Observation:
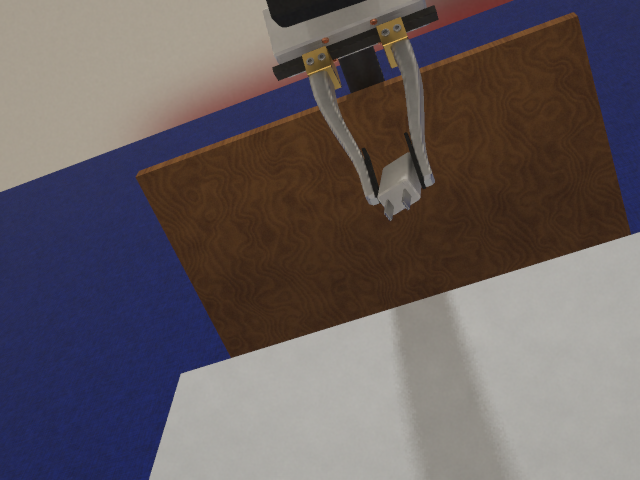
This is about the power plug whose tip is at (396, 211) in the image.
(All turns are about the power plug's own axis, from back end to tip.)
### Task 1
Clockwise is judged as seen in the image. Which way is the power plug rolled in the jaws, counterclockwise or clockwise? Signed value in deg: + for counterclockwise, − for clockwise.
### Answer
16.6
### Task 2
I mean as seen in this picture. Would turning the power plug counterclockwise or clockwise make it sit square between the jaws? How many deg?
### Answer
16.6 degrees clockwise
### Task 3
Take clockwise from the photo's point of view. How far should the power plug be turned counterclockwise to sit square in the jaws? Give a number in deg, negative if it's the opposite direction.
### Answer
-16.6
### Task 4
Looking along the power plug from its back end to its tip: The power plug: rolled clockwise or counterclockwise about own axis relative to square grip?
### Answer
Clockwise
